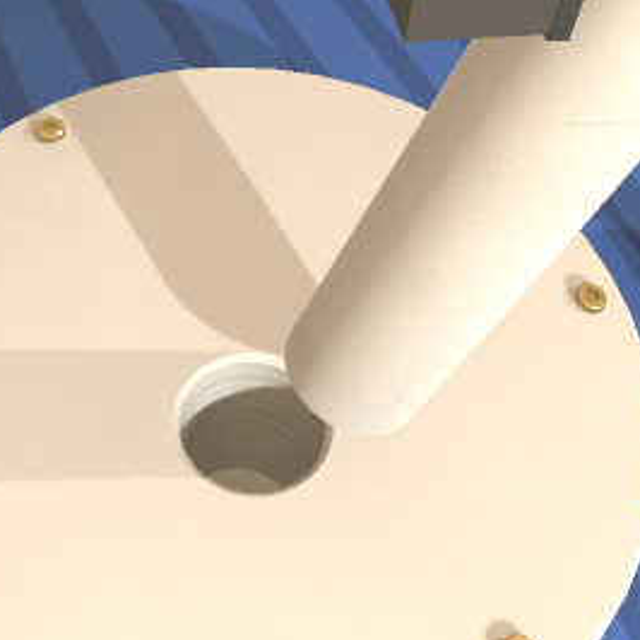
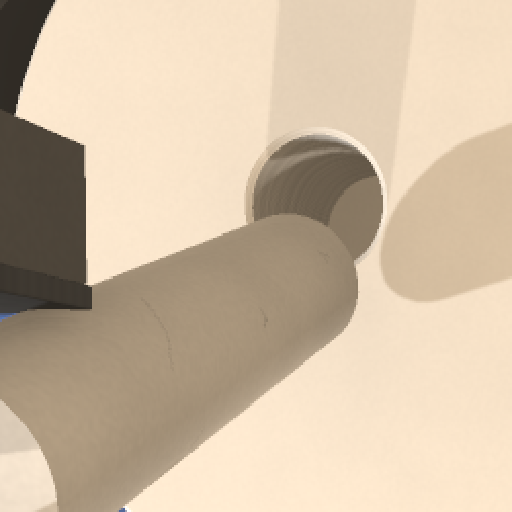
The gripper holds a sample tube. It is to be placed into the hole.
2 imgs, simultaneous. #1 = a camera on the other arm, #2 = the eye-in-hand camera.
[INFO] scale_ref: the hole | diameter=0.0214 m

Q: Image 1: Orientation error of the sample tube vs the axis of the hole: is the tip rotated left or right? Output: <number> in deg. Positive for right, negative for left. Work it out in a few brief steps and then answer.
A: Tip at [350, 374]
50 mm back along its center line: [546, 113]
If it were straight, that would be at [428, 102]
The difference has a component of 123.9 px right
At about 10.3 px/mm, that's 123.9 / 10.3 = 12.0 mm
Its back end leans asin(12.0 / 50) = 14° that way, so its tip points left
So: -14
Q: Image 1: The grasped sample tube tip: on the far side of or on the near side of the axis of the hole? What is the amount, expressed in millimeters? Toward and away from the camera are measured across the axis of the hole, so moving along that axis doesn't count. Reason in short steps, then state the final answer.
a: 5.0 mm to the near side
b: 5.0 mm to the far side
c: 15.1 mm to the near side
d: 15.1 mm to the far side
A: Image 1: tip at [350, 374], hole at [253, 421]
Image 2: tip at [295, 281], hole at [315, 203]
Let g be the gap along the axis, d the offset away from image 1's camera, and s the offset to the right in image 1
s ≈ 11.7 mm
In image 1 it looks 8.4 mm out along the axis: 0.48 g + 0.88 d - 0.08 s = 8.4
In image 2 it looks -1.5 mm out along the axis: 0.35 g - 0.94 d - 0.03 s = -1.5
Solving: g = 10.2 mm, d = 5.0 mm
So: b
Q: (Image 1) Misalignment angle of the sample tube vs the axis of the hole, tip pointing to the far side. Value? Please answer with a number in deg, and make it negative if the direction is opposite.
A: -6
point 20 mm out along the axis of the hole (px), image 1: [264, 346]
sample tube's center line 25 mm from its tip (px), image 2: [230, 319]
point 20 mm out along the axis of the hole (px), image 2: [267, 182]
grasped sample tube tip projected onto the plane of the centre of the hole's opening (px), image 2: [318, 287]
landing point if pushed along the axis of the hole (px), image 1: [339, 410]
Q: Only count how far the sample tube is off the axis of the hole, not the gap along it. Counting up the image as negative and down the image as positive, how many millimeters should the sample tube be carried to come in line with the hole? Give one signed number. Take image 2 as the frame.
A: -12.0 mm
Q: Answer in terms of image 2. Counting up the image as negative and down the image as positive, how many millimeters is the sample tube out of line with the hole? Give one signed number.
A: +12.0 mm
